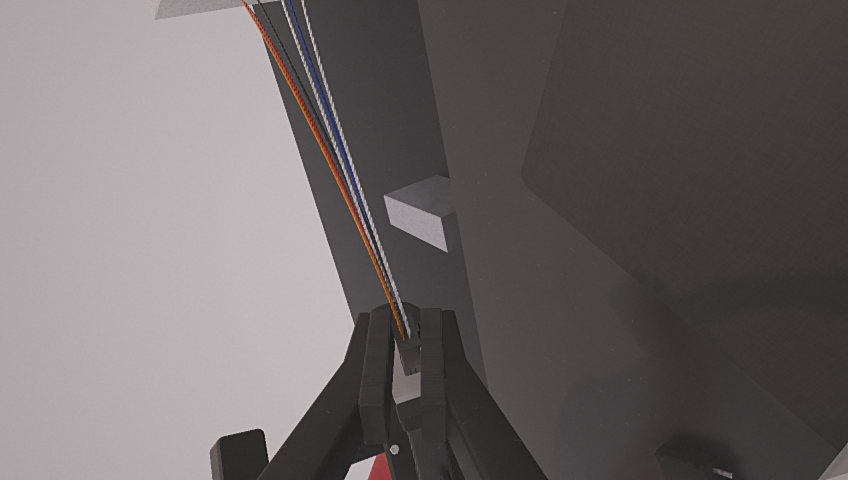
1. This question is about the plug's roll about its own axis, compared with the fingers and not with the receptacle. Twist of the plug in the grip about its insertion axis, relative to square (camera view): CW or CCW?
CCW
